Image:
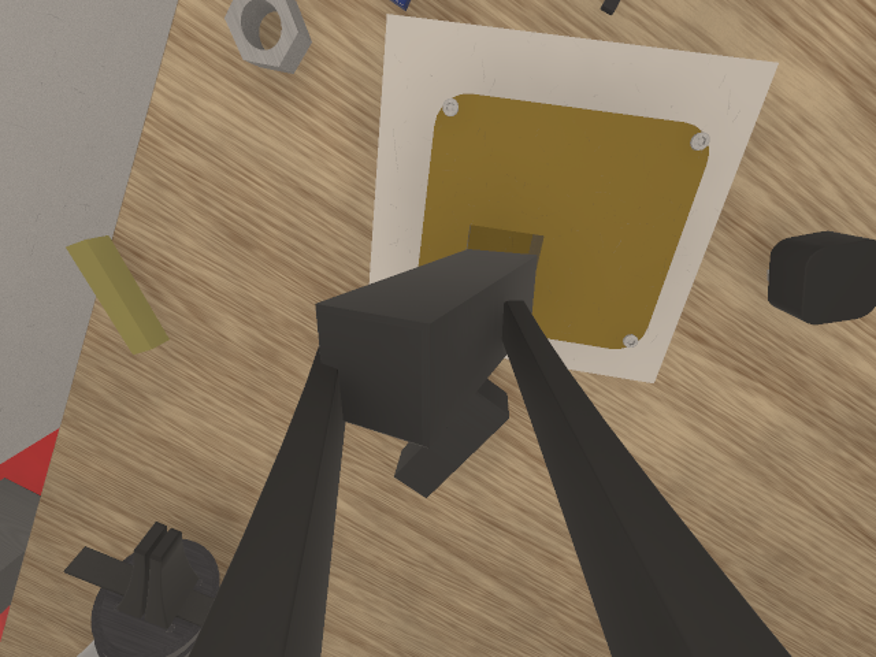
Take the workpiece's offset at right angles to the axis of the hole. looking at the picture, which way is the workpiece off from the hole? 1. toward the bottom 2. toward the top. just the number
1
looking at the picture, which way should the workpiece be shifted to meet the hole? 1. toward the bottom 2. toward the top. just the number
2
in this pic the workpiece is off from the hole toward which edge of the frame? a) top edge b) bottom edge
b
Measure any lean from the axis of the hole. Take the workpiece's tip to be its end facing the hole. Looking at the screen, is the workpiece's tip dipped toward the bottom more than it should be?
Yes
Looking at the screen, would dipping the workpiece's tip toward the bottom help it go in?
No
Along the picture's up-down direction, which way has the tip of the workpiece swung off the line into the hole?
Downward
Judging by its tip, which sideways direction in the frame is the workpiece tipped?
Right
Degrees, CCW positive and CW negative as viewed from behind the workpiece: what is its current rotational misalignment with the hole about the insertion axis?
7°
